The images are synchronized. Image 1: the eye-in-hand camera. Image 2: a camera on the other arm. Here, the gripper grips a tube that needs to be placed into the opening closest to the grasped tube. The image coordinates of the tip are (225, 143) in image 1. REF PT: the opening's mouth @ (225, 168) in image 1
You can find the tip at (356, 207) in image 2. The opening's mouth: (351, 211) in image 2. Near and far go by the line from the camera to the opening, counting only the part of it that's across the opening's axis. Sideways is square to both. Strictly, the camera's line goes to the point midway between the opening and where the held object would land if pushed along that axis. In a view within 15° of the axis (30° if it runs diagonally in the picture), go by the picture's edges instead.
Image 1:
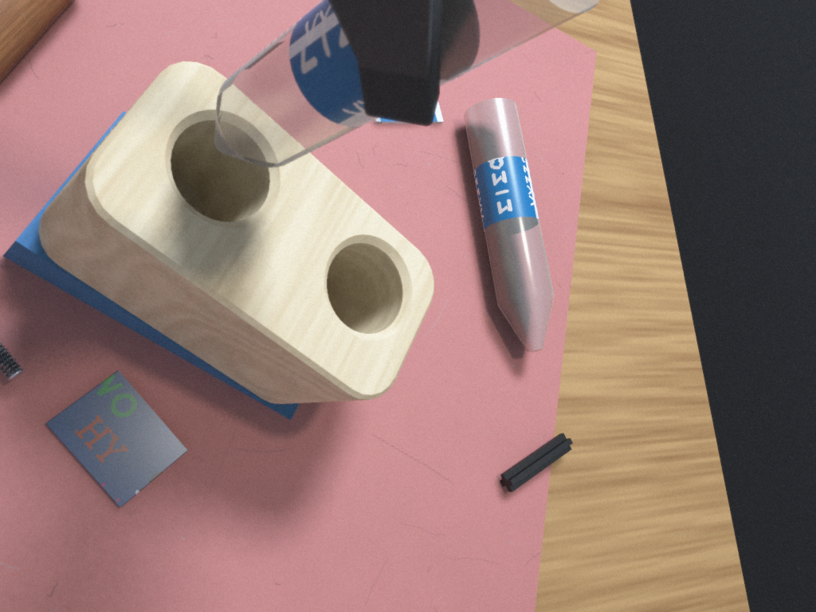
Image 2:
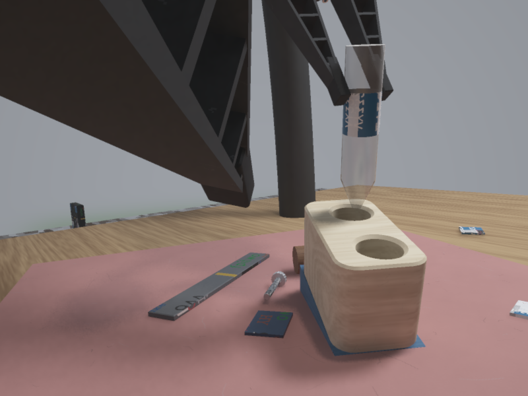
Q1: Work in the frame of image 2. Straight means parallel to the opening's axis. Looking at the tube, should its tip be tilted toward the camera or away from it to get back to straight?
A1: toward

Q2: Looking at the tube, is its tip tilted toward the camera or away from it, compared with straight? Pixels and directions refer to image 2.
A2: away

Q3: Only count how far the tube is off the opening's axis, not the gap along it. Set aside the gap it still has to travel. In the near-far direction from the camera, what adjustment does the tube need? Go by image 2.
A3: Move it nearer the camera.

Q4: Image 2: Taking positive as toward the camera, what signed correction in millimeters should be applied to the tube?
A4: +5 mm

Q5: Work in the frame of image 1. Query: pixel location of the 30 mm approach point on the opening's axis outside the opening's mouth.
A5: (283, 128)

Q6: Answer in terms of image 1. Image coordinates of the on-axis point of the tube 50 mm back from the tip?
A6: (338, 70)

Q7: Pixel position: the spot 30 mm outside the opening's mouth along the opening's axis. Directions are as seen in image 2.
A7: (353, 168)

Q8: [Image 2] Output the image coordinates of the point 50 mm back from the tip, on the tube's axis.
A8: (360, 134)

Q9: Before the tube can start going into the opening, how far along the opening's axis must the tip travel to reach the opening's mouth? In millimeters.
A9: 1 mm

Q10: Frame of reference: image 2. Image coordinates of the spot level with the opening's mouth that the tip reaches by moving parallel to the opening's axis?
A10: (356, 209)

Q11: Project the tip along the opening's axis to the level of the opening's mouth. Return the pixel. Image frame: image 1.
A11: (223, 144)
